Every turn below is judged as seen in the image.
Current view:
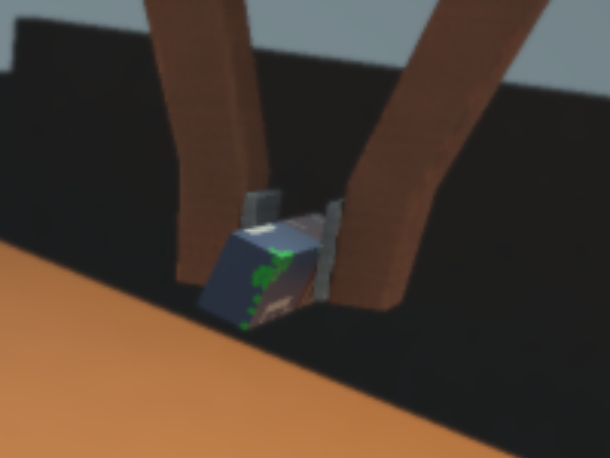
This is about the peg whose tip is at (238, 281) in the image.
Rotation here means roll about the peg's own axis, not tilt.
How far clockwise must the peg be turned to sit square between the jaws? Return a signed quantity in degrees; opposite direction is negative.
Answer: -18
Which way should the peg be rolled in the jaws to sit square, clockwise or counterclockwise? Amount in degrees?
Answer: counterclockwise, 18 degrees
